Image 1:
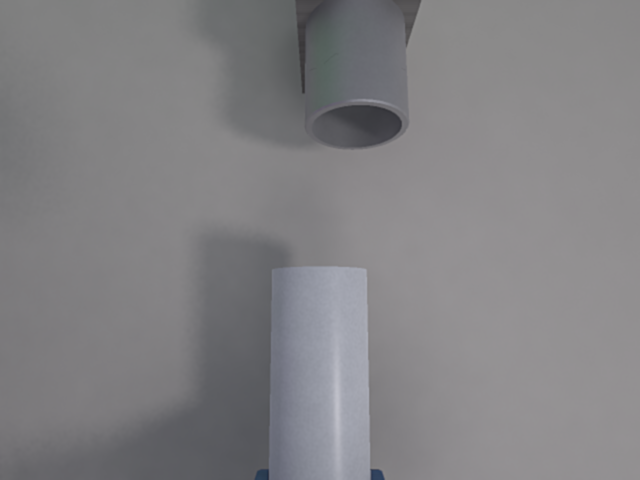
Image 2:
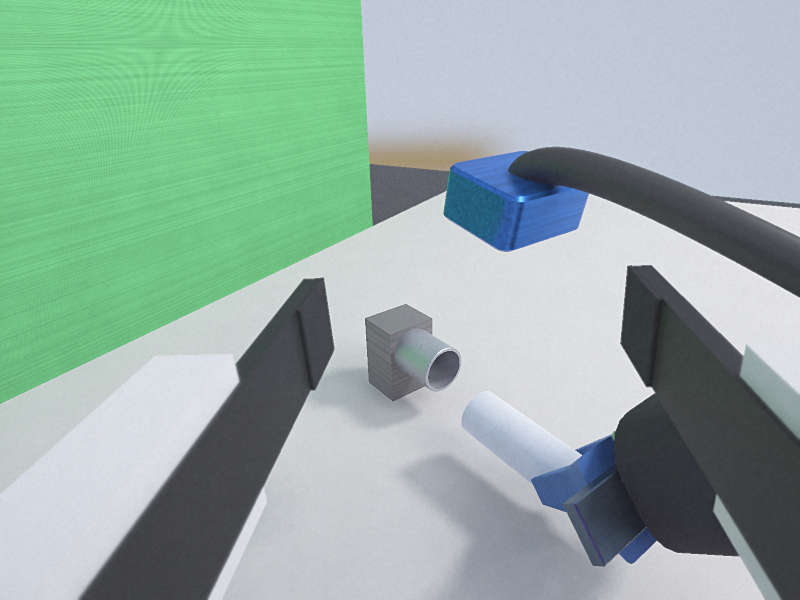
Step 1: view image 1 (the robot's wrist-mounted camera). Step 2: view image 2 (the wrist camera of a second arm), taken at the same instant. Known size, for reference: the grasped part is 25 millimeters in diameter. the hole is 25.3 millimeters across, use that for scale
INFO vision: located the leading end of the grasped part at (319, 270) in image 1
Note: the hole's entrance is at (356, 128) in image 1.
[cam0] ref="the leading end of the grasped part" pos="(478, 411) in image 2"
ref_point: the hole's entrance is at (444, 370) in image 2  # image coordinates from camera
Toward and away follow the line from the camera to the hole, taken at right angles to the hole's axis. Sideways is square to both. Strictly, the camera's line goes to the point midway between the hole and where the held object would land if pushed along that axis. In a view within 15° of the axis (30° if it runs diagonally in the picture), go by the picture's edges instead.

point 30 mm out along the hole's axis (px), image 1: (358, 232)
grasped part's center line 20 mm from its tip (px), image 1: (319, 347)
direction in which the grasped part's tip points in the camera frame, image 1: [0.00, -0.99, 0.14]
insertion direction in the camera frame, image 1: [0.00, -0.98, 0.20]
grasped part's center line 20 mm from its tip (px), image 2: (505, 432)
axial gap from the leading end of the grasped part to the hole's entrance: 40 mm
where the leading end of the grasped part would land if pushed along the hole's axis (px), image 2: (431, 378)
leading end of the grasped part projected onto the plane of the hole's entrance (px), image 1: (319, 131)

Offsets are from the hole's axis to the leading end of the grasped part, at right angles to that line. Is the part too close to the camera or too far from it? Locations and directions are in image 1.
Too far

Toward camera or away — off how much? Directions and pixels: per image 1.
1 mm away from the camera.

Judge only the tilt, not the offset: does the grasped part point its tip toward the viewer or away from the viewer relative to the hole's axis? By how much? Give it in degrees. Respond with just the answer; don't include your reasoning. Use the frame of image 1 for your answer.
toward, 3.2°

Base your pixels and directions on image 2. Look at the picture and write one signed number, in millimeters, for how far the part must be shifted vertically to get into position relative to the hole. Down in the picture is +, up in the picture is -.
-9 mm

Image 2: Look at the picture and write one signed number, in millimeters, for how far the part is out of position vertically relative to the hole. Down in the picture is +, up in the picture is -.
+9 mm
